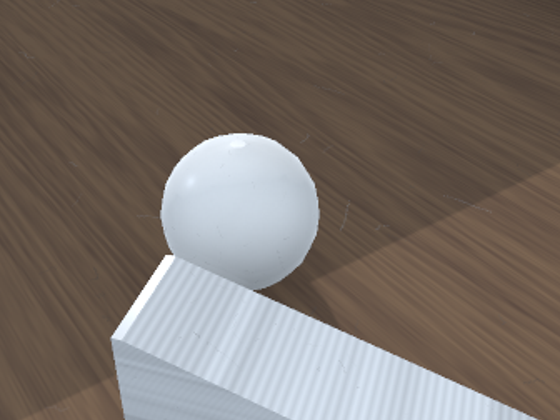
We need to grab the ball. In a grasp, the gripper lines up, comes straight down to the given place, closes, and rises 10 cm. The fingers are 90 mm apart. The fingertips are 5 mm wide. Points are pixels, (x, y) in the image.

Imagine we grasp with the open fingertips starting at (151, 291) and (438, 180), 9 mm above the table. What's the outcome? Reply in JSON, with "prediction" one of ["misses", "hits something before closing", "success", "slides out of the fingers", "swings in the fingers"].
{"prediction": "success"}
